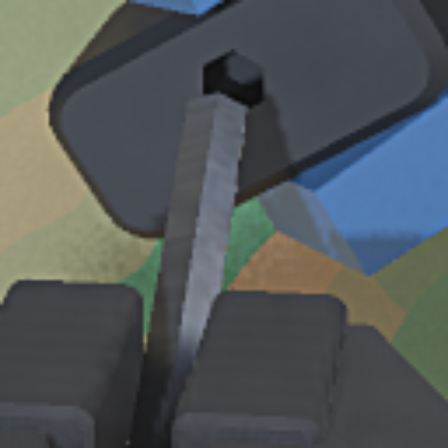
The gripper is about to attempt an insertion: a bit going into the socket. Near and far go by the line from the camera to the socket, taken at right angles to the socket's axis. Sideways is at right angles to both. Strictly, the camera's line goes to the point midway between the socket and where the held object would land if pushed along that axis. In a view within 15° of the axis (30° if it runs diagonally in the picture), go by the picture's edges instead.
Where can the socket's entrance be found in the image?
[233, 83]
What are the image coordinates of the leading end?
[217, 112]
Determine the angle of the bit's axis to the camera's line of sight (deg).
47°
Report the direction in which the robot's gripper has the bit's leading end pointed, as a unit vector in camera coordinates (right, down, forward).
[0.02, -0.67, 0.74]
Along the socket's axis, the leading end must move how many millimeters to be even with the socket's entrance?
6 mm
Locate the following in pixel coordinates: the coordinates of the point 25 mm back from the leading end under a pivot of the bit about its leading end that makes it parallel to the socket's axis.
[121, 276]
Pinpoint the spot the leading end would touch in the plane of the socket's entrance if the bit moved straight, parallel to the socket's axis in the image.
[234, 82]
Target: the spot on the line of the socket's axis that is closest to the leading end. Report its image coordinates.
[216, 113]
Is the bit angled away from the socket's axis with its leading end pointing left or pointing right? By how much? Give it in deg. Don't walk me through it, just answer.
left, 15°
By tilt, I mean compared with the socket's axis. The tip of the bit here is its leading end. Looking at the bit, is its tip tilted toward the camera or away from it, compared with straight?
toward
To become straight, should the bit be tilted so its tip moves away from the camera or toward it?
It should be tilted so its tip moves away from the camera.
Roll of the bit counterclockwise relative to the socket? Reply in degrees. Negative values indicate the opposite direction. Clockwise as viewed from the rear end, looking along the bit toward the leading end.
-10
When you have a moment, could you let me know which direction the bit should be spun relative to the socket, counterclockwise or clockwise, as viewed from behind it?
Counterclockwise
